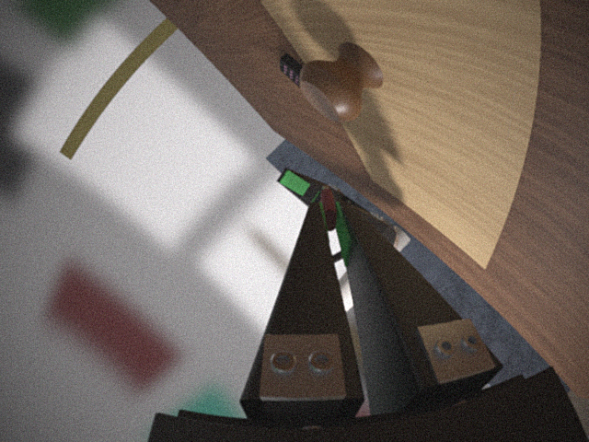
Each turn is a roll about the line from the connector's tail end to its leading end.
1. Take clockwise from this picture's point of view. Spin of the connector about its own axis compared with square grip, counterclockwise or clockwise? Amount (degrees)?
1.1° clockwise
